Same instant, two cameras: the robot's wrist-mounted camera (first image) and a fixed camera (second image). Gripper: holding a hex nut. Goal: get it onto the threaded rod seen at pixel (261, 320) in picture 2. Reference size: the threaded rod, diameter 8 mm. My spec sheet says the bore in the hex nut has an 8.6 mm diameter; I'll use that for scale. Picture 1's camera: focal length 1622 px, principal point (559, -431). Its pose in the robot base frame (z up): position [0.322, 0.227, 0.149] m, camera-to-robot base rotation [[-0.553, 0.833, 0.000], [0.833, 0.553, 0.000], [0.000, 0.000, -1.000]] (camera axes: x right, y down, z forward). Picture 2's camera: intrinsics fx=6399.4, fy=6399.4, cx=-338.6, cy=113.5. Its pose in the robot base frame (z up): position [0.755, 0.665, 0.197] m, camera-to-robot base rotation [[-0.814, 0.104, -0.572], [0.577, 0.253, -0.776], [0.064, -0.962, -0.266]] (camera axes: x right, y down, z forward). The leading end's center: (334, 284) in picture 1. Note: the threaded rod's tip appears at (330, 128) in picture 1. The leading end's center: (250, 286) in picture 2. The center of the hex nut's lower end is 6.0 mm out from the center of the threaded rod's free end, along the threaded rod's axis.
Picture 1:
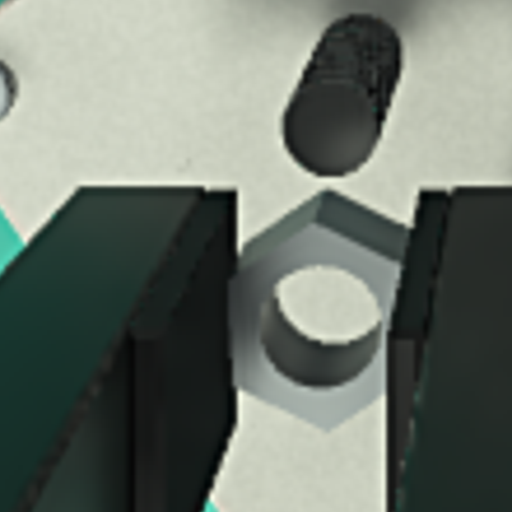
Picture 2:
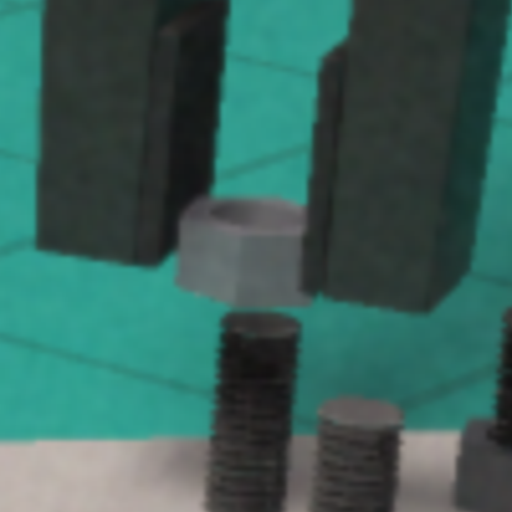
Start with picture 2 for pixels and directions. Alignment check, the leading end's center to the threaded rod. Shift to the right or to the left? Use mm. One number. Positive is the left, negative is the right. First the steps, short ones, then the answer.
Leading end at (250, 286), threaded rod at (261, 320)
Gap along the axis ≈ 6.0 mm
Pushed straight on, it lands at (245, 348)
Its miss has a component of 13.6 px to the left
Scale that way ≈ 10.79 px/mm
Offset = 13.6 / 10.79 = 1.3 mm
=> -1.3

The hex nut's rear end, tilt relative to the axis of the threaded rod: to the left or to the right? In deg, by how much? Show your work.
Leading end at (250, 286)
10 mm back along its center line: (260, 182)
If it were straight, that would be at (260, 182)
The difference has a component of 0.0 px to the right
At about 10.95 px/mm, that's 0.0 / 10.95 = 0.0 mm
Its rear end leans asin(0.0 / 10) = 0° that way
=> 0°

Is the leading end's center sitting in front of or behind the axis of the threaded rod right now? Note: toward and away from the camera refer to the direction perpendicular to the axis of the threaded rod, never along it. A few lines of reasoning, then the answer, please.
Picture 2: leading end at (250, 286), threaded rod at (261, 320)
Picture 1: leading end at (334, 284), threaded rod at (330, 128)
Let g be the gap along the axis, d the offset away from picture 2's camera, and s the offset to the right in picture 2
s ≈ -1.3 mm
In picture 2 it looks 3.0 mm out along the axis: 0.96 g + 0.29 d = 3.0
In picture 1 it looks 9.9 mm out along the axis: 0.35 g - 0.75 d - 0.56 s = 9.9
Solving: g = 6.0 mm, d = -9.4 mm
=> In front

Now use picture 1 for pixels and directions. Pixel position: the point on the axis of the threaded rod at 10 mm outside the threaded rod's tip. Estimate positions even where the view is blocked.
(310, 177)

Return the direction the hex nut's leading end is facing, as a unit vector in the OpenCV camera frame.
[0.00, 0.00, 1.00]

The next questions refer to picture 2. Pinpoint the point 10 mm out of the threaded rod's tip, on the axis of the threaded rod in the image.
(271, 218)

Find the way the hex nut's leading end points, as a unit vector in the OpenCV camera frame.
[-0.06, 0.96, 0.27]

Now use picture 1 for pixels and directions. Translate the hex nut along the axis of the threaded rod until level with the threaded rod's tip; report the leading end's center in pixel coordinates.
(345, 250)

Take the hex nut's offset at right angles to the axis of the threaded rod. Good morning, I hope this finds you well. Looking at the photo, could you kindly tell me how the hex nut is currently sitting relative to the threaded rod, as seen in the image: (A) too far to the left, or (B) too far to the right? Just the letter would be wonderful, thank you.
B
